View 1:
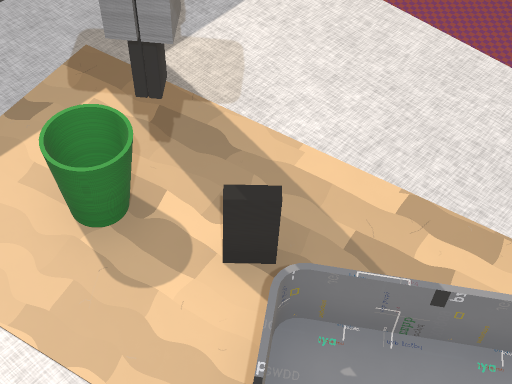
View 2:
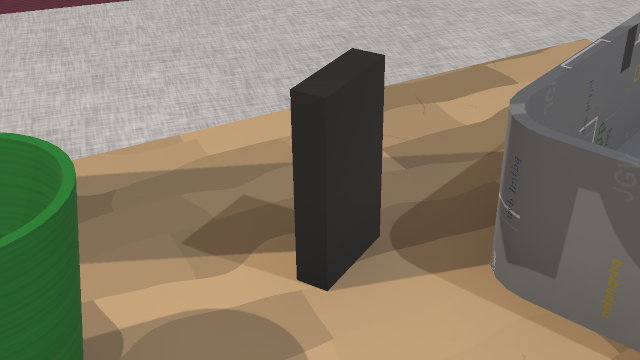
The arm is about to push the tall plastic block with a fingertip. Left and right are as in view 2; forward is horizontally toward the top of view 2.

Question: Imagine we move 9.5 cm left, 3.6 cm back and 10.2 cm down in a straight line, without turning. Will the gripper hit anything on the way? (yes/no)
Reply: yes
